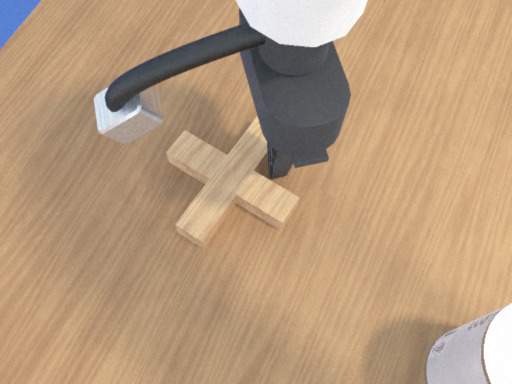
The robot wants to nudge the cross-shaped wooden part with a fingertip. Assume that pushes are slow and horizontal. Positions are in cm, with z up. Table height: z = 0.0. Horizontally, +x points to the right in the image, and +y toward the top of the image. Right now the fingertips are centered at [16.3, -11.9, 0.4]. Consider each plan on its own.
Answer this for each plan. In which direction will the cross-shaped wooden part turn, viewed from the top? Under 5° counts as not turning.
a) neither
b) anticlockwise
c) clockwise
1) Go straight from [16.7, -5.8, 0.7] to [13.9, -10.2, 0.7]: a
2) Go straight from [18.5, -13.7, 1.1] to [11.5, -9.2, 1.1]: b
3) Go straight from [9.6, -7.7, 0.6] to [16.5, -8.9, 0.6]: c
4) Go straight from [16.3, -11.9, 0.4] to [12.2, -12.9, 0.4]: a
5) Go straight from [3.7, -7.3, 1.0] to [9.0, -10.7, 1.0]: a
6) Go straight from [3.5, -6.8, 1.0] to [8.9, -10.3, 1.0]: a
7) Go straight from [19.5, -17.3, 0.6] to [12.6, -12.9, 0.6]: a
